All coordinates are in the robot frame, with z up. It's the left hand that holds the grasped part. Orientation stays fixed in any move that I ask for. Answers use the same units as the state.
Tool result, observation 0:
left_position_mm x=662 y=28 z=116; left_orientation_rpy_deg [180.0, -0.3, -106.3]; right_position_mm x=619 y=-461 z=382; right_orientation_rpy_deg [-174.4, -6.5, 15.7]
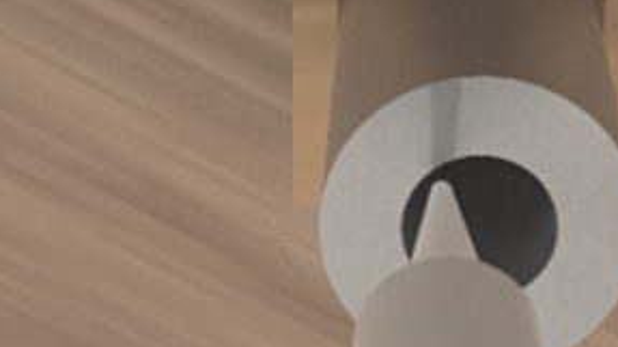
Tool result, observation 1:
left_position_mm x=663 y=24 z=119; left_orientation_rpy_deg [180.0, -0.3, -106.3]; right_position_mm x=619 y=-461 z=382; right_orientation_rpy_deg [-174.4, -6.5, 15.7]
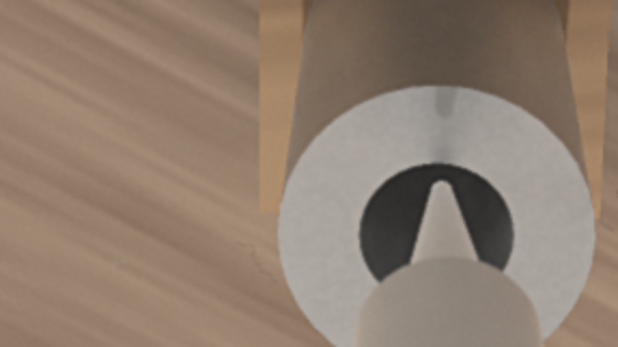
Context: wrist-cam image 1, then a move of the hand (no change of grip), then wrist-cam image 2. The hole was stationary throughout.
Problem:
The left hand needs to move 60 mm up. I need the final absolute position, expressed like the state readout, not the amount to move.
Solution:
x=663 y=24 z=179
